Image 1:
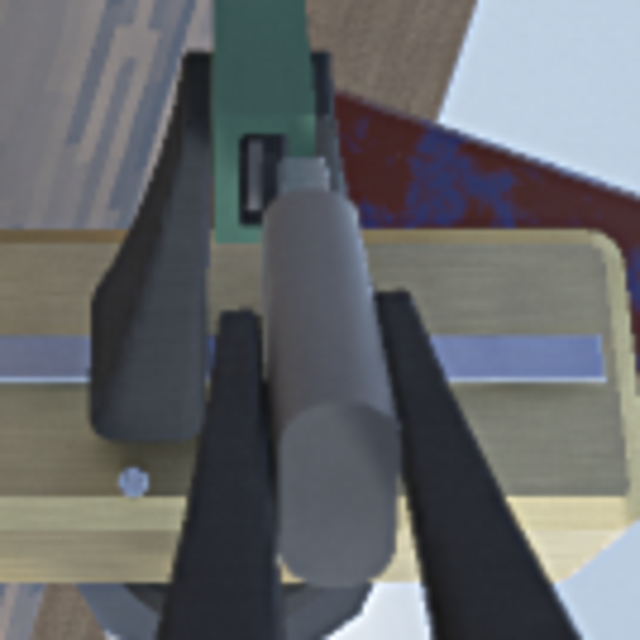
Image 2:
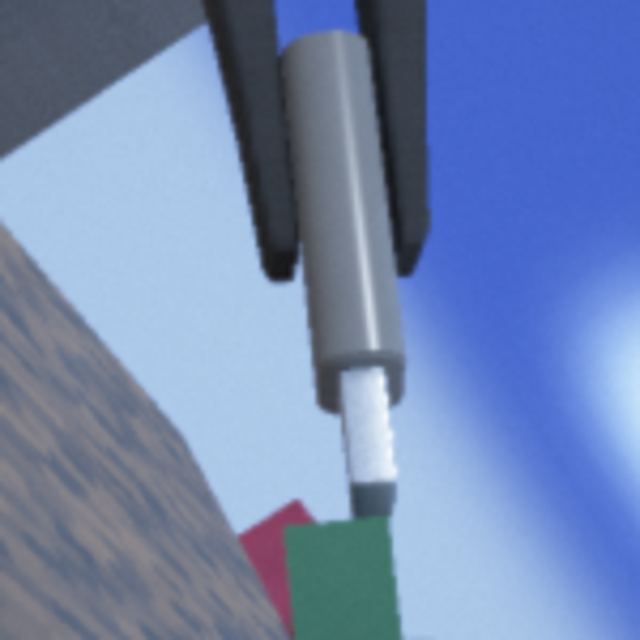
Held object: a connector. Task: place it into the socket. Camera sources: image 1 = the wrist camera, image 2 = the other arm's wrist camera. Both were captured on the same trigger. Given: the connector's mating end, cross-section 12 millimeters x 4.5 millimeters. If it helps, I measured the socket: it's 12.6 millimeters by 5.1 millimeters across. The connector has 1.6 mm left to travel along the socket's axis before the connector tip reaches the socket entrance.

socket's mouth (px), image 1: (263, 181)
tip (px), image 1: (301, 208)
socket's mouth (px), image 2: (335, 522)
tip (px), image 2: (373, 501)
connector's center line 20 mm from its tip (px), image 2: (352, 315)
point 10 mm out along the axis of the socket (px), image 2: (325, 423)
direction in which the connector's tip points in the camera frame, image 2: [0.08, 0.94, -0.32]
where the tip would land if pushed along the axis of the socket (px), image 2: (375, 517)
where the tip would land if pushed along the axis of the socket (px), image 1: (300, 197)
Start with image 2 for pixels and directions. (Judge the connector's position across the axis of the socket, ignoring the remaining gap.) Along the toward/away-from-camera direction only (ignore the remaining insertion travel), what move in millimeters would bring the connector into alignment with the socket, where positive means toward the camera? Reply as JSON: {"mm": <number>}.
{"mm": -2.2}
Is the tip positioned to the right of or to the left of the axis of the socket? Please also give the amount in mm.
4.0 mm right
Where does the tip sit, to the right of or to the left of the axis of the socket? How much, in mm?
4.0 mm right
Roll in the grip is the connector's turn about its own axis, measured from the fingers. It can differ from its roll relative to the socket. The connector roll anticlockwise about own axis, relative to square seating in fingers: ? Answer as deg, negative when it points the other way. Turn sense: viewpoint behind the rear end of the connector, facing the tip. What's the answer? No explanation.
-7.3
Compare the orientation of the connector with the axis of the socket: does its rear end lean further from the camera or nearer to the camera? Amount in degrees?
14.7° further
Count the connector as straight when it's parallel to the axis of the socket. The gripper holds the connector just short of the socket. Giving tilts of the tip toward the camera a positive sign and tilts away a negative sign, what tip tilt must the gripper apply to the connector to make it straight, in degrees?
-14.7°
